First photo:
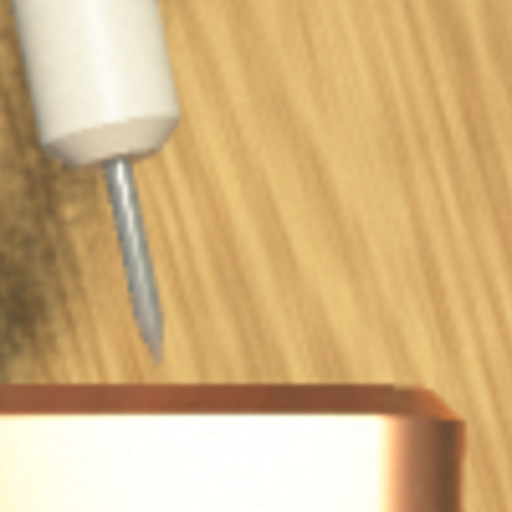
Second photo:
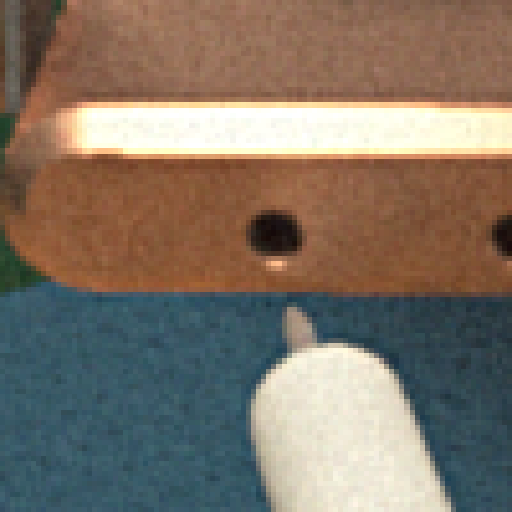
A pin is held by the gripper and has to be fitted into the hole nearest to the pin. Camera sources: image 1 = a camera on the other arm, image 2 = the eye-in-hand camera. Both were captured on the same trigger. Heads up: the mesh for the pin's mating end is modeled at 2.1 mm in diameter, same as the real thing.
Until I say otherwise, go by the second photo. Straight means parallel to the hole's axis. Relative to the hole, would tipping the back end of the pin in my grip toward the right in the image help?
No
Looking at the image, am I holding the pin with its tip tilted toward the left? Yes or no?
Yes
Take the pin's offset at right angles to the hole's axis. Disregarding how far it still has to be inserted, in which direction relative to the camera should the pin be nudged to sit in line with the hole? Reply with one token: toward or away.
toward
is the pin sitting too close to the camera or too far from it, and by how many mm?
too far from the camera, 4.4 mm
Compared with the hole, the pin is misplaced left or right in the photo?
Right
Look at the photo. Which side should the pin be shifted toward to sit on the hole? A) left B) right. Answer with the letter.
A
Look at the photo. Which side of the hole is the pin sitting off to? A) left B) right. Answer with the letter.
B
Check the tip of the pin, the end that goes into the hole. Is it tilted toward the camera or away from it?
Away from it
